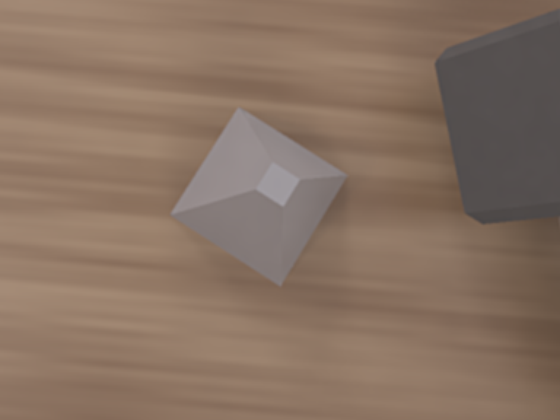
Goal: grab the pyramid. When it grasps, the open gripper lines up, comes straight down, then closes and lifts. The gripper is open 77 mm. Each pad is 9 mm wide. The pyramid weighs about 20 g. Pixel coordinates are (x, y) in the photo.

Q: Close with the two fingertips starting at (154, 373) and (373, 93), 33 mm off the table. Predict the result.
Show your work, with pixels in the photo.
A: Way in: clear.
The fingers overlap it by 17 mm from their tips.
Width at the pads: 15 mm
Once gripped, the pads press on it about 15° from head-on.
Weight: about 20 g
Center of mass: (263, 192), 4 mm horizontally from the middle of where it's gripped
The pads can hold that.
Answer: It's held firmly, and lifts cleanly.
